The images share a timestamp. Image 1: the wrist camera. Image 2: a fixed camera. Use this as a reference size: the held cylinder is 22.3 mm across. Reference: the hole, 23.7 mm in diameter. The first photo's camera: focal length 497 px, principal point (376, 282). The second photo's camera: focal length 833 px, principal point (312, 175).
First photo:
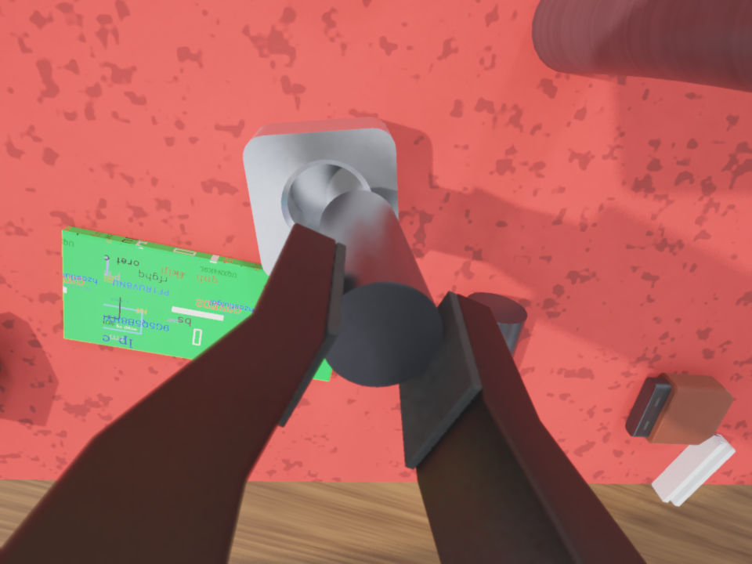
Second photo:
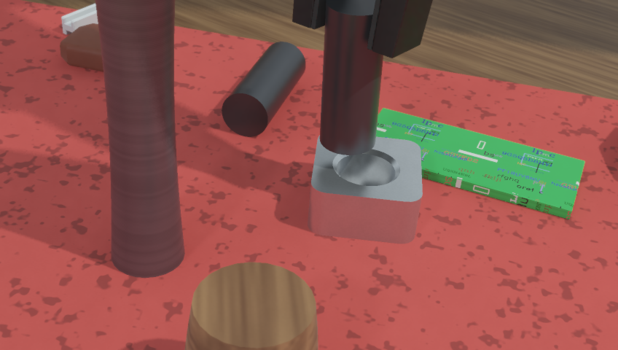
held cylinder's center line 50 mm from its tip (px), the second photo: (355, 24)
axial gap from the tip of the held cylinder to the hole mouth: 8.7 mm

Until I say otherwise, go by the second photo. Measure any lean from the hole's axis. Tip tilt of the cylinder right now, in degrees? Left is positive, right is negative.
-2°

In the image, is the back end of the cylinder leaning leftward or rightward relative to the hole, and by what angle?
Leftward, 2°
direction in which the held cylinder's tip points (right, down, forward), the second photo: [-0.03, 0.82, 0.58]
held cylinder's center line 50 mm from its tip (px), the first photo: (377, 314)

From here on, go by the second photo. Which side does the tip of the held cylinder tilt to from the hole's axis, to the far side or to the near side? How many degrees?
far side, 1 deg
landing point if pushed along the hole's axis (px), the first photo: (357, 218)
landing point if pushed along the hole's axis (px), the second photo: (345, 157)
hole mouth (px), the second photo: (366, 166)
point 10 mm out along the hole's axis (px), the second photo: (369, 145)
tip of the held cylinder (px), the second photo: (347, 139)
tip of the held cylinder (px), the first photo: (358, 228)
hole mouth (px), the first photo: (327, 205)

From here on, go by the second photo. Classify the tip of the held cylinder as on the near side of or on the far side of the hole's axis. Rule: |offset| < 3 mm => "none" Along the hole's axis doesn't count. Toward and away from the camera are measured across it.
far side

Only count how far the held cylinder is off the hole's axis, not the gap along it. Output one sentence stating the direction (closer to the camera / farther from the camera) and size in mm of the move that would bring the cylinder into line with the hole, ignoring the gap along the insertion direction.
Move it 4.4 mm closer to the camera.
